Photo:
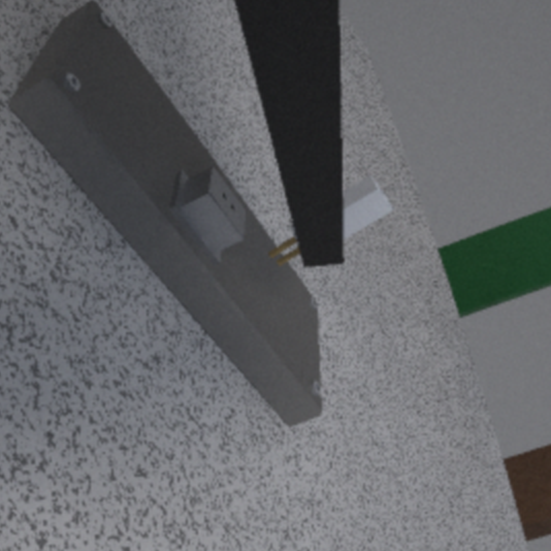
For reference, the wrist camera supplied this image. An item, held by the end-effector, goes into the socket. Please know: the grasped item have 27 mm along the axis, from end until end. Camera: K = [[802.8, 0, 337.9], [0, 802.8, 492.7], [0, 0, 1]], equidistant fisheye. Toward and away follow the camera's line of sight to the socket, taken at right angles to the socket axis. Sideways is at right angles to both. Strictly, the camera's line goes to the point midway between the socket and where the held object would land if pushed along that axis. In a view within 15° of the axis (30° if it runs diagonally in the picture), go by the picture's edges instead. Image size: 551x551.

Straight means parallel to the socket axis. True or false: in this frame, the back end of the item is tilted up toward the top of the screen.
True
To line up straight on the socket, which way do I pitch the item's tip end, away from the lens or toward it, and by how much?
Away from the lens, 6°
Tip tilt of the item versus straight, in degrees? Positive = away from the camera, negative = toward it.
-6°
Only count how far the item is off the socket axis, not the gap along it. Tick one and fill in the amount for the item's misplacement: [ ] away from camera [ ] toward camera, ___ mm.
Toward camera, 18.4 mm
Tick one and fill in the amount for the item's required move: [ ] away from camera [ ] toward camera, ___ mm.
Away from camera, 18.4 mm
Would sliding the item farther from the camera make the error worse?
No
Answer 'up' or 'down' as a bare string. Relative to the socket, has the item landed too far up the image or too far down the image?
down
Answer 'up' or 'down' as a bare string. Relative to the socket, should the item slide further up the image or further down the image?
up
